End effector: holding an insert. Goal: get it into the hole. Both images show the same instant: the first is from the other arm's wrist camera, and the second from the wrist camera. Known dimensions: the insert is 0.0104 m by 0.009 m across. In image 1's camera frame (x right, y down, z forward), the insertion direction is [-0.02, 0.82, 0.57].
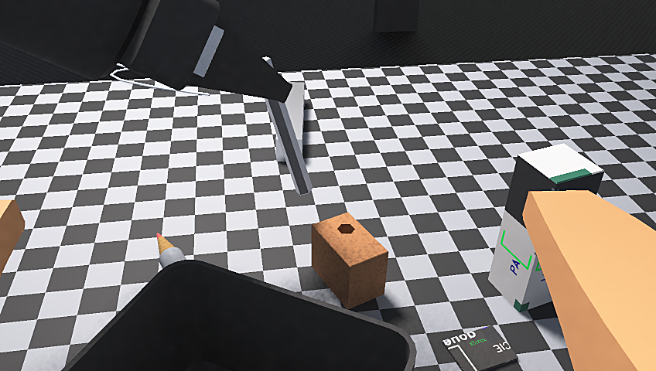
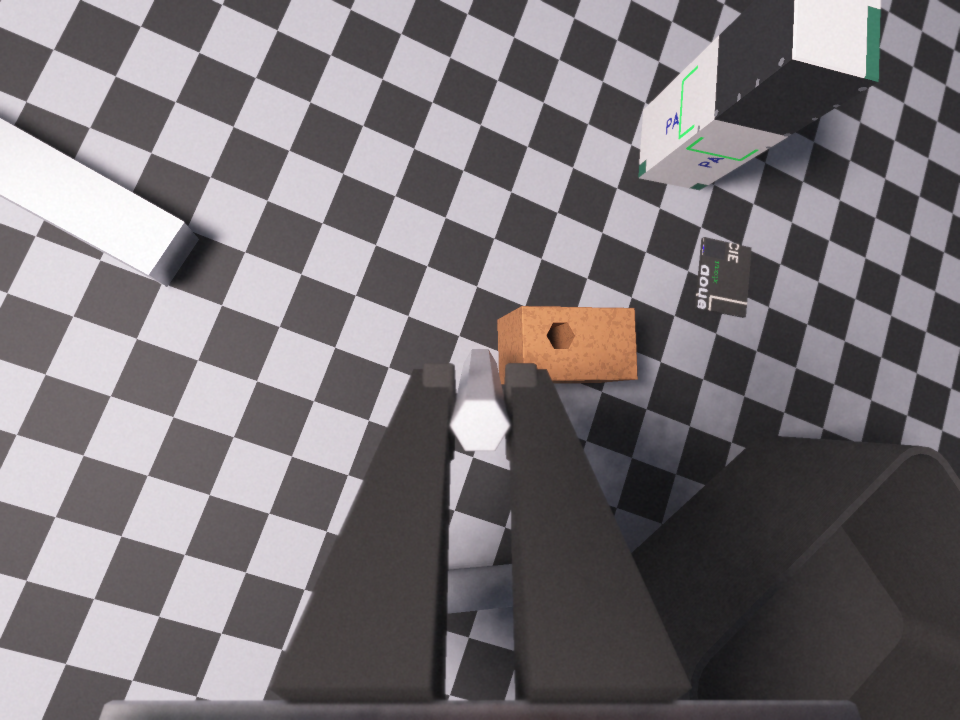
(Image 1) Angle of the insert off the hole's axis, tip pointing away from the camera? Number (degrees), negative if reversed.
-5.4
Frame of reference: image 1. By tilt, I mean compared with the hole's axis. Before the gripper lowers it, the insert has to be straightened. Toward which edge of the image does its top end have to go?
Right
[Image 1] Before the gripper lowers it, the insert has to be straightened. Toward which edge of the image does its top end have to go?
Right
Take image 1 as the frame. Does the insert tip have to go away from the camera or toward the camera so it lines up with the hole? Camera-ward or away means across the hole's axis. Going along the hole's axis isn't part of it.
toward
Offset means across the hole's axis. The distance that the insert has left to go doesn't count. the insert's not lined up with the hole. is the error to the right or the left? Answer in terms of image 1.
to the left
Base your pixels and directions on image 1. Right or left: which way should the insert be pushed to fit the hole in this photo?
It should be pushed to the right.
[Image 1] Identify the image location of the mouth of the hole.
(346, 228)
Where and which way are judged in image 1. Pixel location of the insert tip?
(304, 190)
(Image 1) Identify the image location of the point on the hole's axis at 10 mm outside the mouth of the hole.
(346, 215)
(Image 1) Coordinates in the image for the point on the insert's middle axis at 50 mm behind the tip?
(280, 116)
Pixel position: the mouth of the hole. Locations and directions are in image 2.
(560, 335)
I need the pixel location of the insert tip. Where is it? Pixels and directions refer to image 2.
(480, 363)
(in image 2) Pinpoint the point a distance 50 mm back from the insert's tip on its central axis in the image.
(480, 391)
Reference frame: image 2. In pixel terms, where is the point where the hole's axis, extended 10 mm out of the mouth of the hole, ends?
(571, 332)
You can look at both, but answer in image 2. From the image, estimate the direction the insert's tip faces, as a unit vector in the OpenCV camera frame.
[0.00, -0.11, 0.99]
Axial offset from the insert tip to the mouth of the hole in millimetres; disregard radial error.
12 mm
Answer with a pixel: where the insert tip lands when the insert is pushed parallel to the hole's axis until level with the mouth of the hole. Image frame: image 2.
(472, 365)
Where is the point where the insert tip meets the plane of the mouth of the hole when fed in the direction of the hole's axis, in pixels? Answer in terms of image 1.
(304, 206)
